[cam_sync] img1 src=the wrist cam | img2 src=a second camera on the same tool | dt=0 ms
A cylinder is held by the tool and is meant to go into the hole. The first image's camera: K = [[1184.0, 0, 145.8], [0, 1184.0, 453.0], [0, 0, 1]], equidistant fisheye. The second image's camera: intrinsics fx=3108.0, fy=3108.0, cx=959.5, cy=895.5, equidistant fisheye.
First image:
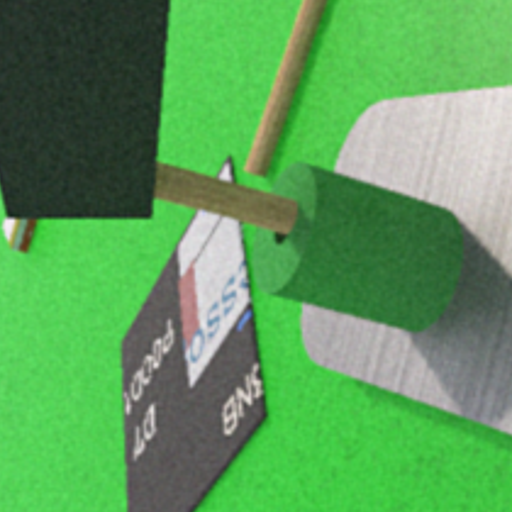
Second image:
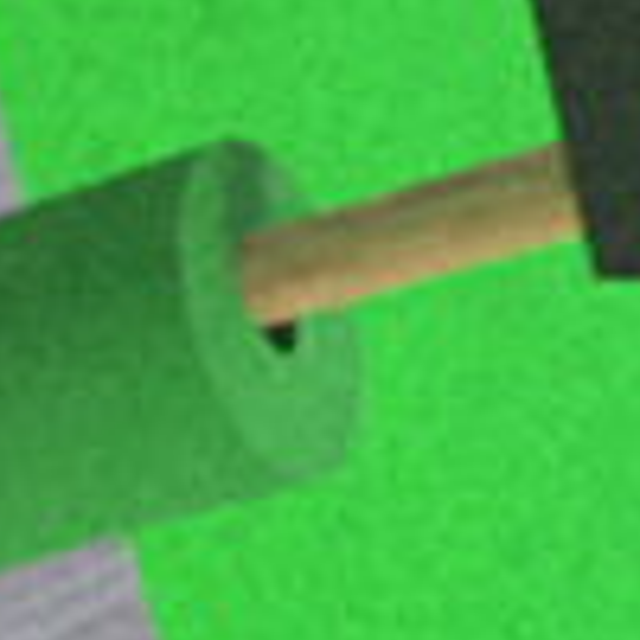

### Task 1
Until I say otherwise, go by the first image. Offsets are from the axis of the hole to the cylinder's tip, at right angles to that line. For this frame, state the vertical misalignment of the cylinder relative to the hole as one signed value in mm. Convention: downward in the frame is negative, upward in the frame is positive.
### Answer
+1 mm

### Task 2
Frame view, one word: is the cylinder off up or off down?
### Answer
up

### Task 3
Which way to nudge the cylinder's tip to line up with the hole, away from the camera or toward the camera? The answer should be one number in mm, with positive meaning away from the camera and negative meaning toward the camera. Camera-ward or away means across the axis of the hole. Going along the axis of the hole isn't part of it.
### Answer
1

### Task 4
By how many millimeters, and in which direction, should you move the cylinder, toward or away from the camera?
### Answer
1 mm away from the camera
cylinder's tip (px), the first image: x=289, y=216
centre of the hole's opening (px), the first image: x=282, y=227
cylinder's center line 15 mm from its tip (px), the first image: x=175, y=185
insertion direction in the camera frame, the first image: [0.93, 0.18, 0.32]
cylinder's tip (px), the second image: x=256, y=280
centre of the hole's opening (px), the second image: x=274, y=308
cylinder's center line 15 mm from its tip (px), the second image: x=543, y=194
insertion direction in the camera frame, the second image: [-0.94, 0.19, 0.29]
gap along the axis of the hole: 0 mm
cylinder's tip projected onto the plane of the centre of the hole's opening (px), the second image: x=253, y=281
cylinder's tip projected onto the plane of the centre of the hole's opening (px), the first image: x=290, y=217
